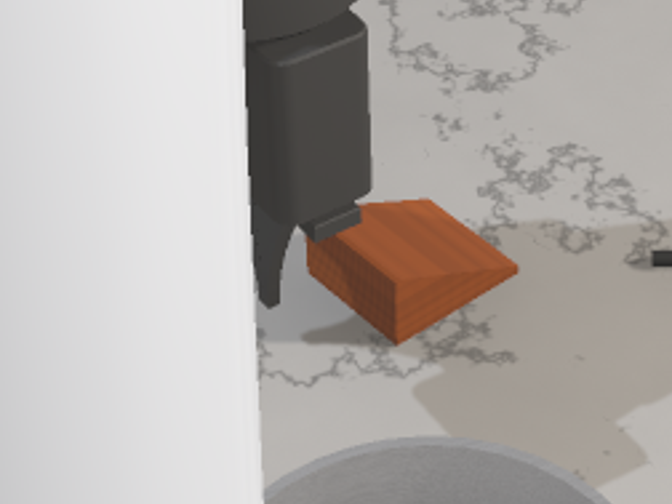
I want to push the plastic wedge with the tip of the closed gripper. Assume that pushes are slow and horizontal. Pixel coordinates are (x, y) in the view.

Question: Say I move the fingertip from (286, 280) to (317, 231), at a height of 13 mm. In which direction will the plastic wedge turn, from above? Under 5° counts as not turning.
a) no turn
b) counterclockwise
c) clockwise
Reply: c
